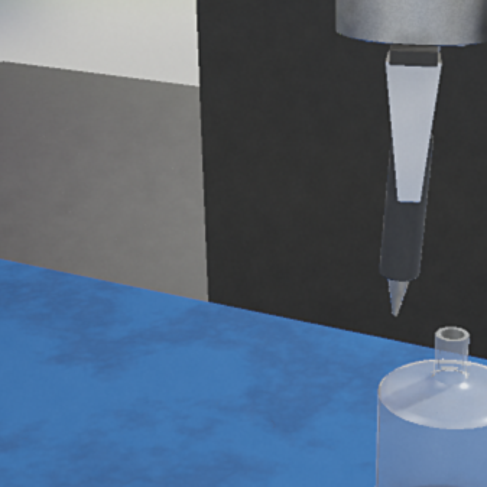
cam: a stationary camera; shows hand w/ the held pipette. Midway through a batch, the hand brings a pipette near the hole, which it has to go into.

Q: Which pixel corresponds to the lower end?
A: x=395, y=314

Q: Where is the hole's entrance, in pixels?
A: x=452, y=334

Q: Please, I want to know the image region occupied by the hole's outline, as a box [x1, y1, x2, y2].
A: [440, 329, 464, 339]

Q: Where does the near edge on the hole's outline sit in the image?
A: x=452, y=339

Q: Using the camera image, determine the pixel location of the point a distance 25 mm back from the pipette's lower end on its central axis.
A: x=400, y=263

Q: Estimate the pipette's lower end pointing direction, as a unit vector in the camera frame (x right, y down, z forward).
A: [-0.10, 0.92, 0.38]

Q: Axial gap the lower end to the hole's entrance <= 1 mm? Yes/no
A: yes

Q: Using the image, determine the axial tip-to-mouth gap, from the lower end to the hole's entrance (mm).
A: 0.2

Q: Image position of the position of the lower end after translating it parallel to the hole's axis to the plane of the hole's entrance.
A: x=395, y=315

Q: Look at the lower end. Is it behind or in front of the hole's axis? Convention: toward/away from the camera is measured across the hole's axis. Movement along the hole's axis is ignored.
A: behind

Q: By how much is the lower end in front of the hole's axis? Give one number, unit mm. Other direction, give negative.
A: -17.6

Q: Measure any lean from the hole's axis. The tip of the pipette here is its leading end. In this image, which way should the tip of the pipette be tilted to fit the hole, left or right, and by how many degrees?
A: Right, 3 degrees

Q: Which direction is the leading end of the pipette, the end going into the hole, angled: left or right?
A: left
